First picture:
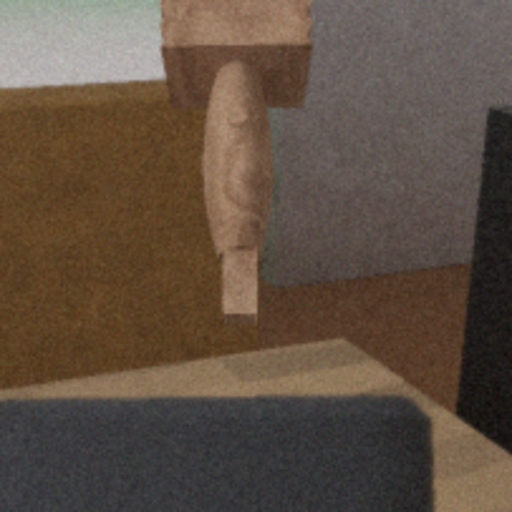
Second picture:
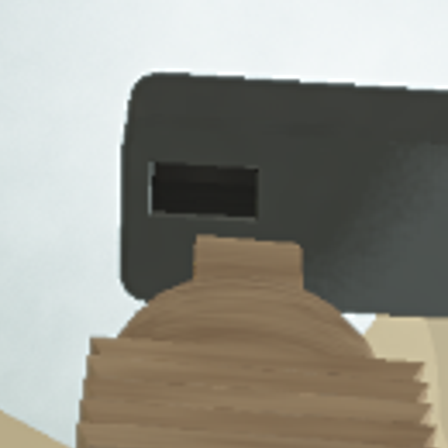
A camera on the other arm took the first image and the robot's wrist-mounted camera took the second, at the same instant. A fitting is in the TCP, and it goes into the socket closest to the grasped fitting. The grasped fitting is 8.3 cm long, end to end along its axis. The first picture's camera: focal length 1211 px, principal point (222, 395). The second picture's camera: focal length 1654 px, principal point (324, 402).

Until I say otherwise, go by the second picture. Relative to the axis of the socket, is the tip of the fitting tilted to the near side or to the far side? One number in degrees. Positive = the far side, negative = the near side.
0
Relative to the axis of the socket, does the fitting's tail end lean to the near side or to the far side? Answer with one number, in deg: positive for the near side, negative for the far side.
0
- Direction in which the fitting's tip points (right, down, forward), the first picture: [0.01, 1.00, -0.09]
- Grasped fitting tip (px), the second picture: (246, 260)
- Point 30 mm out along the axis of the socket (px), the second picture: (198, 305)
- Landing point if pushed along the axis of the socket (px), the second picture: (246, 170)
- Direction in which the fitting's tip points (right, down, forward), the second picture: [-0.04, -0.53, 0.85]
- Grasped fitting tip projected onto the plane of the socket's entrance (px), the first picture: (243, 471)
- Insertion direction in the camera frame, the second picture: [-0.04, -0.53, 0.85]
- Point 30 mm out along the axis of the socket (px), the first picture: (219, 293)
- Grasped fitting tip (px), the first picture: (240, 319)
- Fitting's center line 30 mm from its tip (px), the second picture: (246, 400)
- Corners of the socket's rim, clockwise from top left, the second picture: (152, 163), (257, 169), (254, 219), (151, 213)
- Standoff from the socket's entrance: 24.9 mm
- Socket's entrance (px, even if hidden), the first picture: (222, 472)
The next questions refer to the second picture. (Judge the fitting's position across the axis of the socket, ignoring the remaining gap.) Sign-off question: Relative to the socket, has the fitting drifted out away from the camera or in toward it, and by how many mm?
In toward the camera, 3.2 mm
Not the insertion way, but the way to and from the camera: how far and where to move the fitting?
3.2 mm farther from the camera
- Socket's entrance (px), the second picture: (204, 191)
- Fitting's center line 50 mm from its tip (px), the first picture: (236, 22)
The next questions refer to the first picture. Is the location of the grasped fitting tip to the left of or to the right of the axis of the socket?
Right
